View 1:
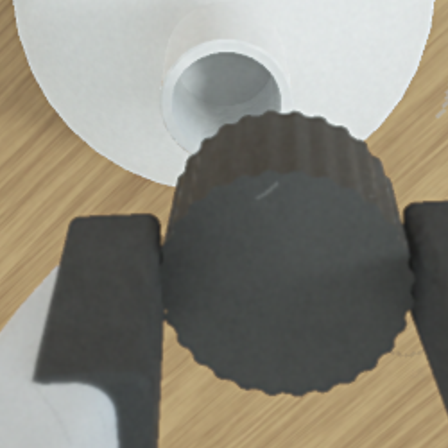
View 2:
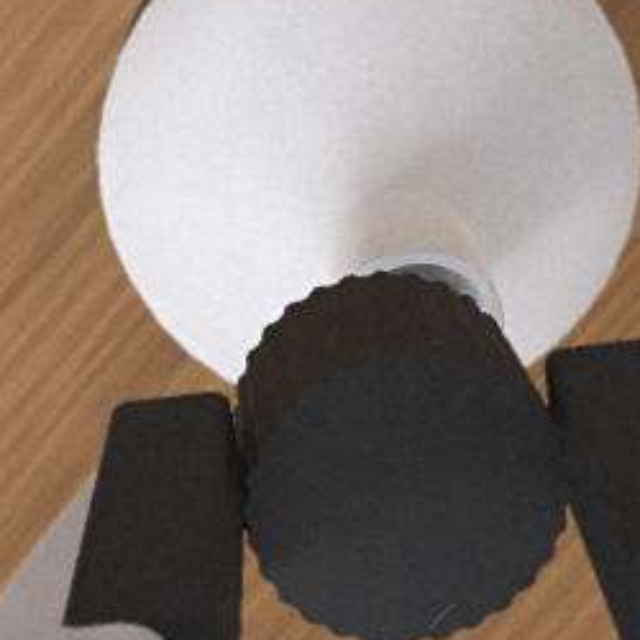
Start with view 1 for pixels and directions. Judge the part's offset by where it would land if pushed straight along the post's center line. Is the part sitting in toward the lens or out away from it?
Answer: out

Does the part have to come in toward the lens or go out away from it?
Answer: in

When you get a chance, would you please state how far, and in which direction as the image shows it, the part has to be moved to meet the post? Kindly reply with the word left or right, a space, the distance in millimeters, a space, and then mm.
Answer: left 4.6 mm

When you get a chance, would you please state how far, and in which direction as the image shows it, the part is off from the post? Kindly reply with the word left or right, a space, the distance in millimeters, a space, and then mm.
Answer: right 4.6 mm

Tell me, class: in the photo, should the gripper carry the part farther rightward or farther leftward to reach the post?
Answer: It should carry it farther leftward.

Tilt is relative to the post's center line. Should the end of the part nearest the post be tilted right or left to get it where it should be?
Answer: left
